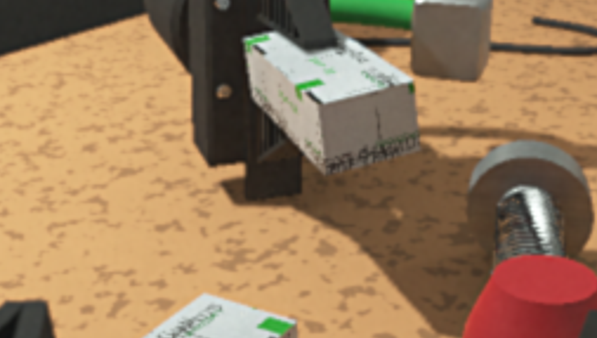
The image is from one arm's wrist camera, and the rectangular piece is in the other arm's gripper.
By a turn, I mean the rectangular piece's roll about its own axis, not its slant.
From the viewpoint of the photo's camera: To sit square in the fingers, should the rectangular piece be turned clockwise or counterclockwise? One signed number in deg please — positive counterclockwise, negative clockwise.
-8
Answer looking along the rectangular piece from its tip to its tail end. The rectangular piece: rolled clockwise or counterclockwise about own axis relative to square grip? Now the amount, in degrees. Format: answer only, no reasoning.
Counterclockwise, 8°
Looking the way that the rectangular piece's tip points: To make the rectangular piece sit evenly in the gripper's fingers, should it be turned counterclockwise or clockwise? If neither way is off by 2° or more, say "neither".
Counterclockwise
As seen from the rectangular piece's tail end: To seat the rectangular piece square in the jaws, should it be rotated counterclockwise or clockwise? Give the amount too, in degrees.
Counterclockwise, 8°
